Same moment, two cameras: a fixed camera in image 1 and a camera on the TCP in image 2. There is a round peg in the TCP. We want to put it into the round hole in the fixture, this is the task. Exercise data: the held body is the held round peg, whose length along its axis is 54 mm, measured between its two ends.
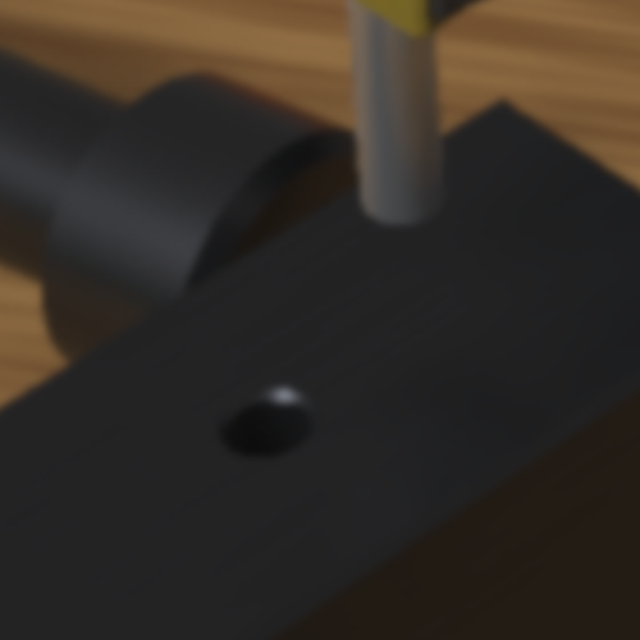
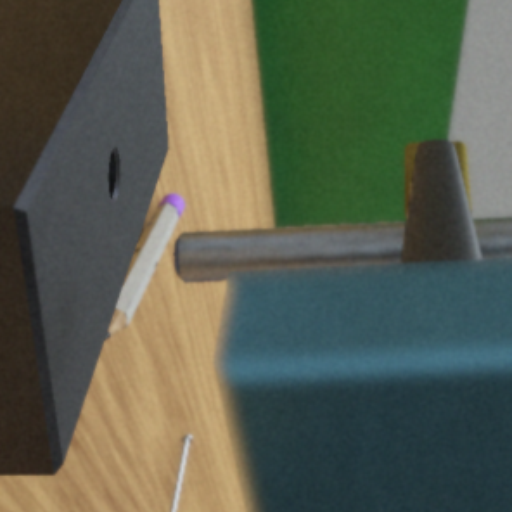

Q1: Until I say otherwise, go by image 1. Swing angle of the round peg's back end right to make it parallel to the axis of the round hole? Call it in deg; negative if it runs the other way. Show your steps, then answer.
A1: Tip at (404, 203)
10 mm back along its center line: (398, 116)
If it were straight, that would be at (388, 111)
The difference has a component of 8.3 px right
At about 12.6 px/mm, that's 8.3 / 12.6 = 0.7 mm
Its back end leans asin(0.7 / 10) = 4° that way, so its tip points left
Answer: -4
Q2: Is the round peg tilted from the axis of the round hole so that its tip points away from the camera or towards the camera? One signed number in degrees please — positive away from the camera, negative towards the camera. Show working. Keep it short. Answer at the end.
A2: If it were straight, the round peg would be seen about 50° from end-on
It's seen about 45° from end-on
Its back end leans 50 - 45 = 5° towards the camera, so its tip points away from the camera
Answer: 5
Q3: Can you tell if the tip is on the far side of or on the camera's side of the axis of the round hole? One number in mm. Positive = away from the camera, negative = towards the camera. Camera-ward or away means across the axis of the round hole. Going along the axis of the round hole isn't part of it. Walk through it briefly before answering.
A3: Image 1: tip at (404, 203), round hole at (268, 424)
Image 2: tip at (177, 257), round hole at (114, 174)
Let g be the gap along the axis, d the offset away from image 1's camera, and s the offset to the right in image 1
s ≈ 13.7 mm
In image 1 it looks 15.5 mm out along the axis: 0.74 g + 0.67 d - 0.01 s = 15.5
In image 2 it looks 10.5 mm across the axis (down is positive): 1.0 d - 0.04 s = 10.5
Solving: g = 11.1 mm, d = 11.0 mm
Answer: 11.0
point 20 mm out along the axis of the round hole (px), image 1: (233, 240)
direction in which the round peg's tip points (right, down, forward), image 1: [-0.10, 0.76, 0.64]
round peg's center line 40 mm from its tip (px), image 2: (484, 243)
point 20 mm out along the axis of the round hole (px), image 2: (258, 180)
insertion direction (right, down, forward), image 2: [-0.99, -0.03, -0.10]
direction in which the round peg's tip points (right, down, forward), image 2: [-1.00, 0.05, -0.03]
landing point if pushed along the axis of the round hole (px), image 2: (89, 255)
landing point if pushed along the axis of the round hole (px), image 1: (420, 304)
